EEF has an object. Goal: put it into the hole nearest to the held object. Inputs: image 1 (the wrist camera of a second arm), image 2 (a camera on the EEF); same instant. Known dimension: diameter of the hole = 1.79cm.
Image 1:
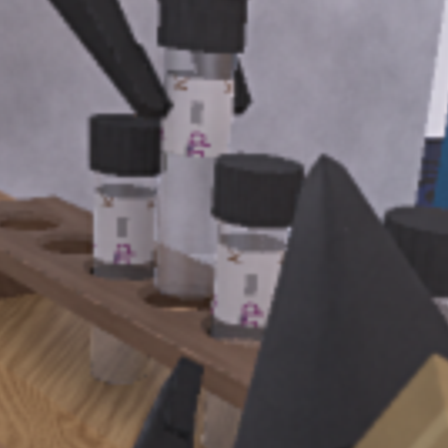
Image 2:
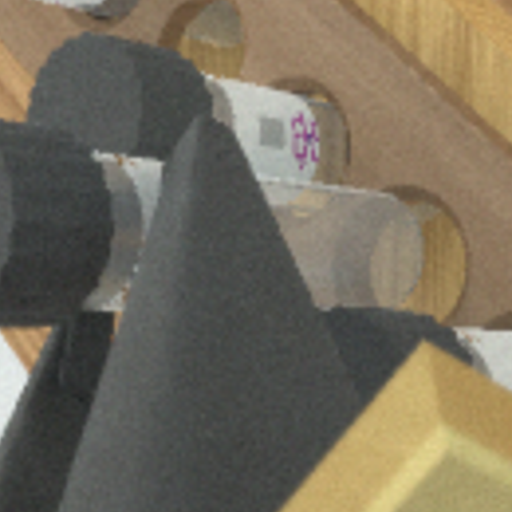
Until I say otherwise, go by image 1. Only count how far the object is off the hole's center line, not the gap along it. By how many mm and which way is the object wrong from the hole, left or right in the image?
1.7 mm right
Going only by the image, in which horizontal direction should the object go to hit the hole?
Leftward
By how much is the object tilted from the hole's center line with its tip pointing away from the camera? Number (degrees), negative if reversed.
-0.8
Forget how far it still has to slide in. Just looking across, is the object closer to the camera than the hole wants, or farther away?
closer
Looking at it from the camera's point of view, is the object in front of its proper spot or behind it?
front
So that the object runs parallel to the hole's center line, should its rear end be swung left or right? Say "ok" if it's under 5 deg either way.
ok
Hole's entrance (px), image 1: (180, 295)
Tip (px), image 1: (187, 289)
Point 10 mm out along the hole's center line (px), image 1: (182, 258)
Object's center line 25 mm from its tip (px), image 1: (193, 192)
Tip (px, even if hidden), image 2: (375, 253)
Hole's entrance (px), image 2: (399, 266)
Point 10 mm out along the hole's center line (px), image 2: (354, 262)
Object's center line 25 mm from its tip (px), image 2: (255, 244)
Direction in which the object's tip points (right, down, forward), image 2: [0.64, 0.03, 0.77]
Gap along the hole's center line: 2.5 mm
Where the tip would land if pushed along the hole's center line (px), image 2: (386, 254)
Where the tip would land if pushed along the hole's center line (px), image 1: (187, 298)
